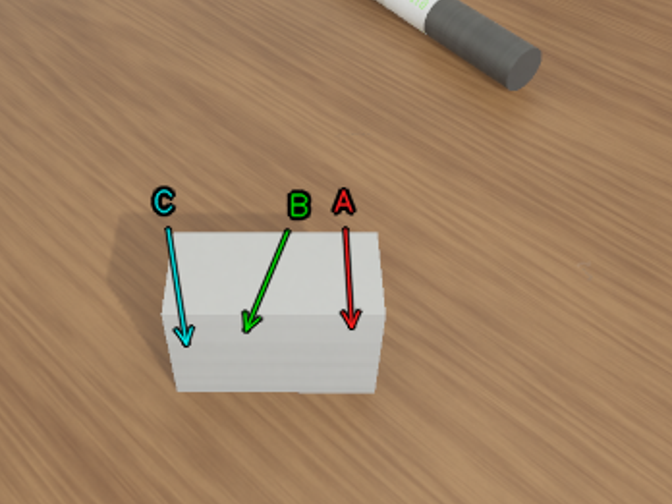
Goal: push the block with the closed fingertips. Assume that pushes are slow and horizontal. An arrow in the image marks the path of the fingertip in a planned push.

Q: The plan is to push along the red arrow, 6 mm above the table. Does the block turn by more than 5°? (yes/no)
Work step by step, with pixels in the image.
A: The push goes from (345, 229) to (351, 327).
In the image, it goes mostly down.
The center of mass is at (275, 313). Projected to the push's height, it's at (276, 337).
The push's line passes right of the center of mass.
Pushing down, right of the center of mass, turns it clockwise.
Answer: yes
